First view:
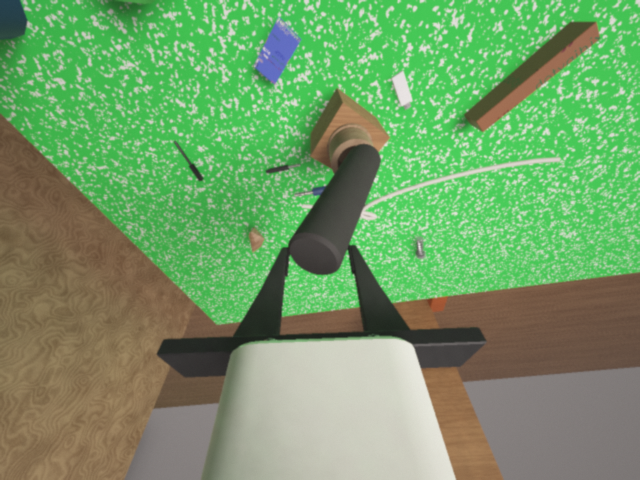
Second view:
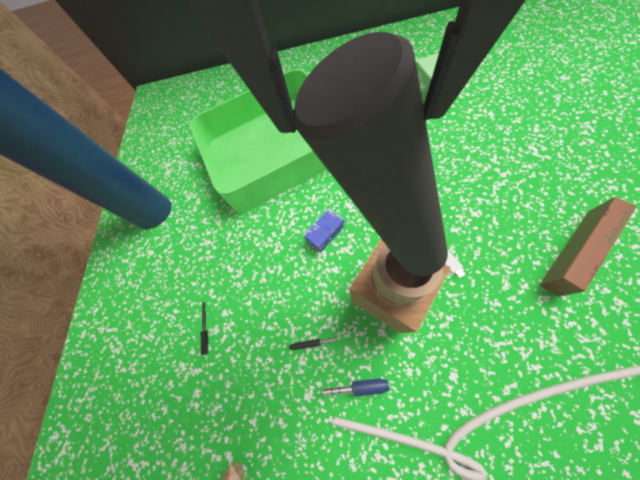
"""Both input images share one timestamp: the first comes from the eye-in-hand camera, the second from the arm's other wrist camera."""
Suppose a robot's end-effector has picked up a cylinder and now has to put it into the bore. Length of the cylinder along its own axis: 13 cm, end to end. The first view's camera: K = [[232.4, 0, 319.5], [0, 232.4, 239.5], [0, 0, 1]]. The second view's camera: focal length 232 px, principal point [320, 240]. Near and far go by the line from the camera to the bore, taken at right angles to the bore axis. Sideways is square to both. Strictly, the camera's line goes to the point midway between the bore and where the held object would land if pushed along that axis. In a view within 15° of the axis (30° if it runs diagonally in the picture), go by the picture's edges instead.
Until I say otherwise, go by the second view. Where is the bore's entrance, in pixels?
[409, 264]

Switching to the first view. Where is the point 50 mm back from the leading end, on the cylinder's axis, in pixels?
[350, 185]

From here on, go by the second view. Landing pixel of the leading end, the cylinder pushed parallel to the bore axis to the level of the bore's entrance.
[419, 257]

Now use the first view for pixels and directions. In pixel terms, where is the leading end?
[364, 160]

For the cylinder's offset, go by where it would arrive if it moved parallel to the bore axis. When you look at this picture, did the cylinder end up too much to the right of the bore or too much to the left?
right

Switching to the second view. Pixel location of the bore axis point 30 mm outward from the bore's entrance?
[420, 250]

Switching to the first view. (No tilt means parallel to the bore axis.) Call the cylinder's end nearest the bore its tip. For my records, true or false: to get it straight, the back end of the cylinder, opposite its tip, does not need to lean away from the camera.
False

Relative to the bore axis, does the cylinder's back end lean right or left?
Left

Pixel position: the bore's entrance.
[354, 162]

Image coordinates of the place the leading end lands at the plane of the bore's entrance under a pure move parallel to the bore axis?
[362, 156]

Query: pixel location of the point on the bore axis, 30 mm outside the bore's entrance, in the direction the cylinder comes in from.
[358, 177]

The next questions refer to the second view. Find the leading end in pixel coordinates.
[422, 254]

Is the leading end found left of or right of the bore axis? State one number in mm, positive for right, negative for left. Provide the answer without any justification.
8.0
